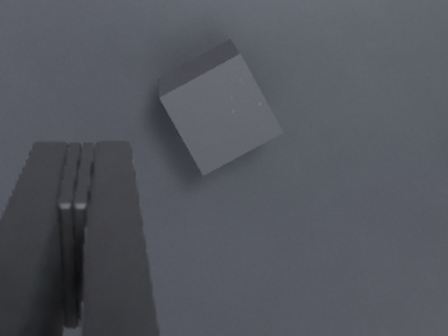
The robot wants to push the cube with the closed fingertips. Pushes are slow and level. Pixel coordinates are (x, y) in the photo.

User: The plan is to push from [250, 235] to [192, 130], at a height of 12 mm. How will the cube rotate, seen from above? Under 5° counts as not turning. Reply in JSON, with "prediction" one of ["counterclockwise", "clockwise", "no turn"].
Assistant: {"prediction": "clockwise"}
